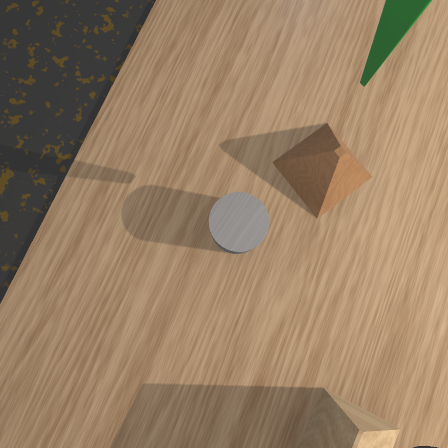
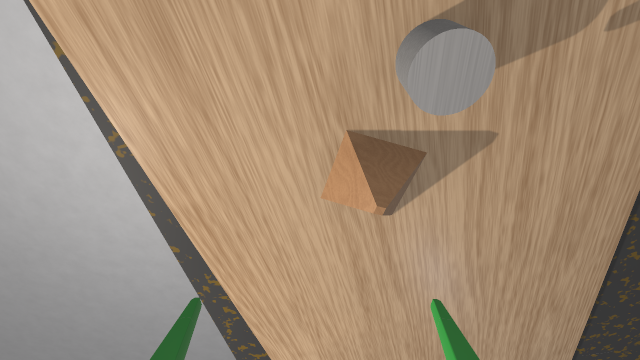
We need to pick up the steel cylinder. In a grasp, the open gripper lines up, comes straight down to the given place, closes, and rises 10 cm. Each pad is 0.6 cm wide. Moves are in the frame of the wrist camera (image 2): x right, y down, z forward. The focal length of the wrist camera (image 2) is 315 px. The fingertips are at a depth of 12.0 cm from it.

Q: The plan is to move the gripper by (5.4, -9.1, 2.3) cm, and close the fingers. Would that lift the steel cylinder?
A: Yes.

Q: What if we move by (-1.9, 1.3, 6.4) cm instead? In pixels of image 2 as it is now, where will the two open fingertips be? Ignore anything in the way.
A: (209, 281) and (360, 282)

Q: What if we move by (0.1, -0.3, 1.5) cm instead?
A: (215, 280) and (420, 281)
